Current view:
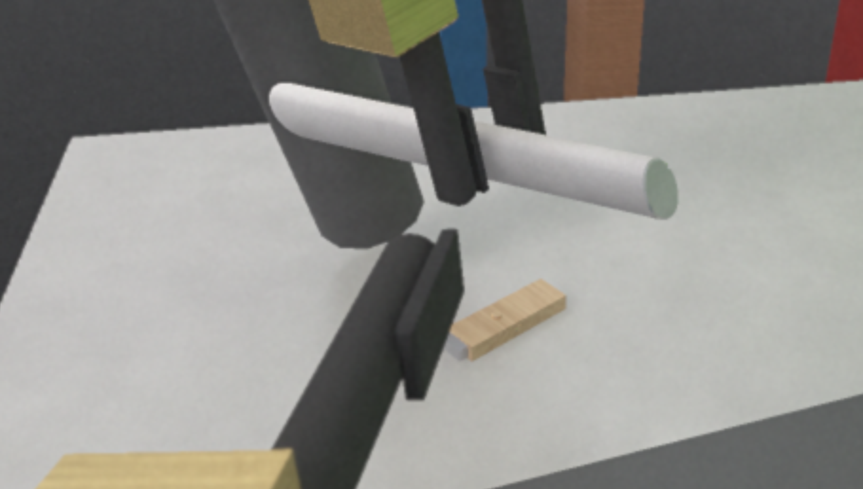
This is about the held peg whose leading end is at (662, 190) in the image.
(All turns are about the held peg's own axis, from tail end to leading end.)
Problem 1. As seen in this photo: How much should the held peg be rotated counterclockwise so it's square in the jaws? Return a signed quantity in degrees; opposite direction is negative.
-31.8
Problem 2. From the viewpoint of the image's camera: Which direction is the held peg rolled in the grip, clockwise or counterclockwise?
Counterclockwise
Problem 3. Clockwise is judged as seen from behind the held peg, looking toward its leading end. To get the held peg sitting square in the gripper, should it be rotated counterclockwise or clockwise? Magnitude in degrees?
31.8° counterclockwise
